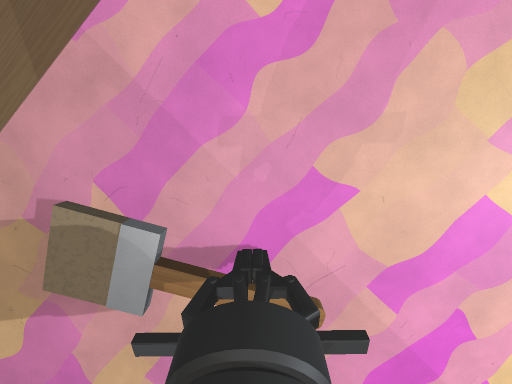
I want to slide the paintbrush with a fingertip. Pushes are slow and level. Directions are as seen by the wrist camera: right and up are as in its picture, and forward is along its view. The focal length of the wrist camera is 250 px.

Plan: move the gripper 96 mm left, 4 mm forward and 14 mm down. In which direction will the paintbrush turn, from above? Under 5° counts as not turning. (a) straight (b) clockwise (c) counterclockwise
a

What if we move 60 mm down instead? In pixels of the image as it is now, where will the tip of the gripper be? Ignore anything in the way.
(252, 341)
